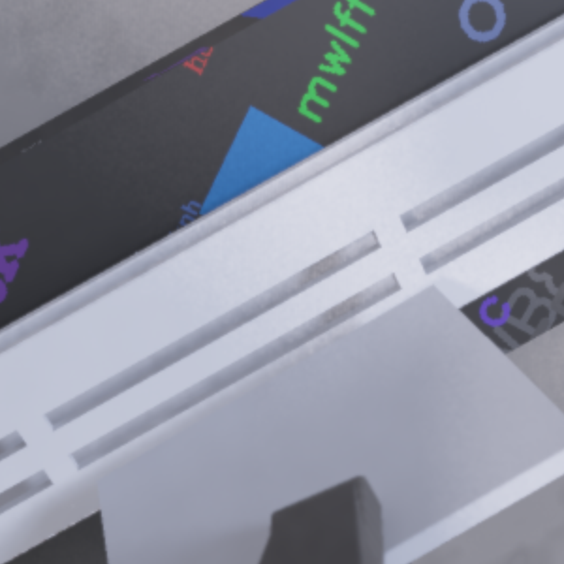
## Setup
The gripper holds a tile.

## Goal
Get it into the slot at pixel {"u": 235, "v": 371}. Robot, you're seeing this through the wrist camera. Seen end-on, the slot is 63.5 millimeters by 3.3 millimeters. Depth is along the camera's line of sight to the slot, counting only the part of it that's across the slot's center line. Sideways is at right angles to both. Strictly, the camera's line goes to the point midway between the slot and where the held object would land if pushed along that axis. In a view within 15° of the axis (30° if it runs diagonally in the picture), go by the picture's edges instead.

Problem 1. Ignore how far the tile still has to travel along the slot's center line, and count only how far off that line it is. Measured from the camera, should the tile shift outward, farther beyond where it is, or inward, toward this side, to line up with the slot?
Inward
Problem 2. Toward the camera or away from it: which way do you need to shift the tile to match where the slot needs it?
Toward
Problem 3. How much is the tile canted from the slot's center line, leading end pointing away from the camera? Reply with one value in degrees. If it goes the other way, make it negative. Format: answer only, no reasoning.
-4
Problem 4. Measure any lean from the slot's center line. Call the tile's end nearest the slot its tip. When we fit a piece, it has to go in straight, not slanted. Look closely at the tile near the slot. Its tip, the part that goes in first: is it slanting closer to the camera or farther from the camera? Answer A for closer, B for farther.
A
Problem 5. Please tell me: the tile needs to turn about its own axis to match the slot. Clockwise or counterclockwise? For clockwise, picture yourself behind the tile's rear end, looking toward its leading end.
Clockwise
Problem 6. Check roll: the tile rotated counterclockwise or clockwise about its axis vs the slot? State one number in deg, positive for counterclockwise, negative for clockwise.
+2
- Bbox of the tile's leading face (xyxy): [96, 283, 440, 493]
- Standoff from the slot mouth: 11.8 mm
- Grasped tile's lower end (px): x=268, y=389
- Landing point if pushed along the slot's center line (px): x=256, y=370
